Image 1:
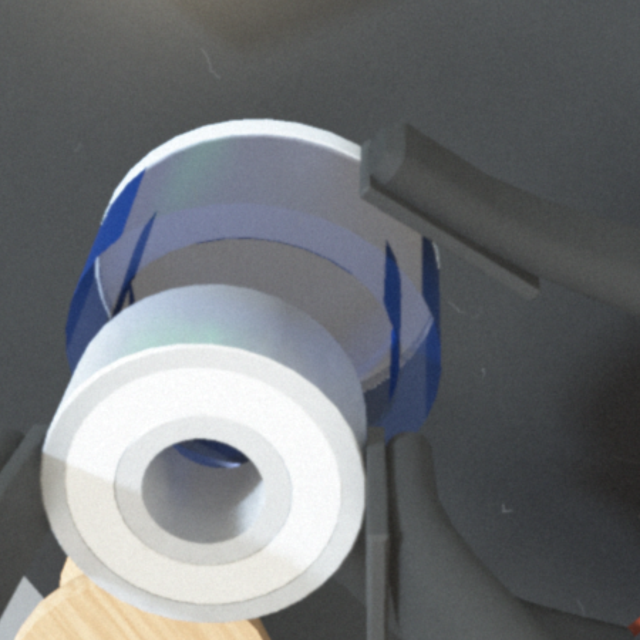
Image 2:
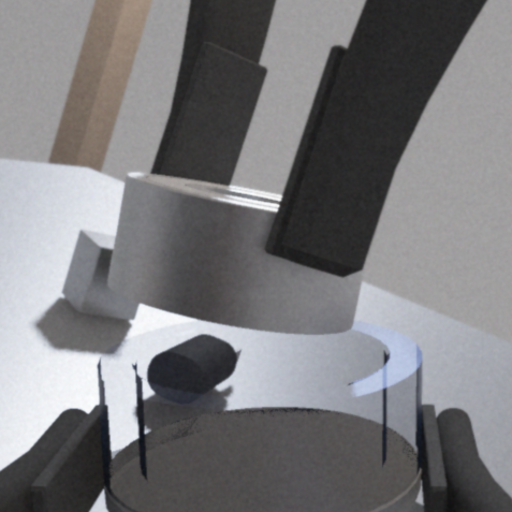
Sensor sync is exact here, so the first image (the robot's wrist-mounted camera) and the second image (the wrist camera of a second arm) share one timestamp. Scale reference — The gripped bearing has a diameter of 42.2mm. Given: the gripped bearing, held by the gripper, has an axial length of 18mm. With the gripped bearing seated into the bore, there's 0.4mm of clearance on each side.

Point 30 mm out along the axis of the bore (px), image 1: (226, 514)
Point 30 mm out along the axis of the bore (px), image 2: (259, 180)

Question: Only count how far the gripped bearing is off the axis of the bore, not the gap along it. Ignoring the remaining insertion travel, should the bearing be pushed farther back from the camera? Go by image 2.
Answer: No.

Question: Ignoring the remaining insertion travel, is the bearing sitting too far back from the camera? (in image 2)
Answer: Yes.
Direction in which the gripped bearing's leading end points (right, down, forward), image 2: [-0.20, 0.97, 0.11]
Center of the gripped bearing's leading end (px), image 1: (218, 419)

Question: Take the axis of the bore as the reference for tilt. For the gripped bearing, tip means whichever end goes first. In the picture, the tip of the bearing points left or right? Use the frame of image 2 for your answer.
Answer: left
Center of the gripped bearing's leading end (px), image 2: (233, 301)
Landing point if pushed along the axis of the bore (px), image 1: (226, 379)
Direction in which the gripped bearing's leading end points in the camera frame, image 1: [0.01, -0.38, 0.92]

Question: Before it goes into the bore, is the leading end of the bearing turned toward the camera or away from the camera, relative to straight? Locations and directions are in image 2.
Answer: toward

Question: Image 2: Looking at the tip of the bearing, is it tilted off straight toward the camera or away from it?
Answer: Toward
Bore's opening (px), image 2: (263, 353)

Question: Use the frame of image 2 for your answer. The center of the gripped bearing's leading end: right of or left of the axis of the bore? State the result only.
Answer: Left

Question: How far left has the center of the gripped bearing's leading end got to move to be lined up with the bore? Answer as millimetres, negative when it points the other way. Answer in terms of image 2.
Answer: -4.9
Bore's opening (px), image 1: (252, 362)
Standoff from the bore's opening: 8.9 mm
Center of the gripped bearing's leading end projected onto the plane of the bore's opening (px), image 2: (234, 351)
